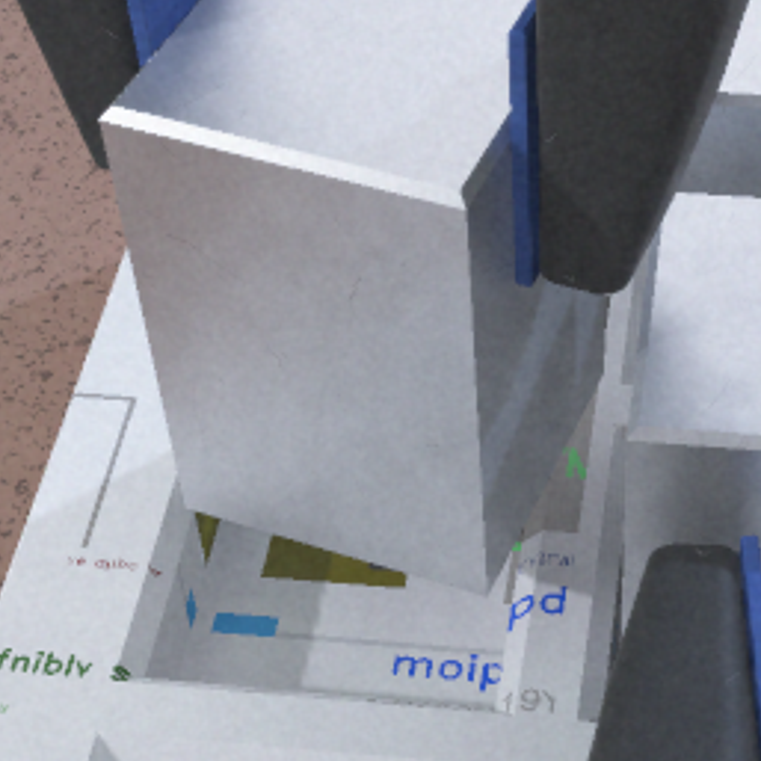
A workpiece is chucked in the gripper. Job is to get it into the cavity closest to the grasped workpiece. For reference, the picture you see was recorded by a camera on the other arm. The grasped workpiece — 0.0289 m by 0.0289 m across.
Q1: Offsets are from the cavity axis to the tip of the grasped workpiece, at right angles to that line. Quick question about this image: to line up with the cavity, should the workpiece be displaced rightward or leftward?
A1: It should be displaced leftward.

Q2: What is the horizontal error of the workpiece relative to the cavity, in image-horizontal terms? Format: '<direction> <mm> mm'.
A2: right 5.9 mm

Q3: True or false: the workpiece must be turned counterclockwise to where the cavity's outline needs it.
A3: True

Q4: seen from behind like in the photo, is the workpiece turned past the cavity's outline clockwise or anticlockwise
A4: clockwise

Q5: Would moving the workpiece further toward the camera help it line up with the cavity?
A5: Yes
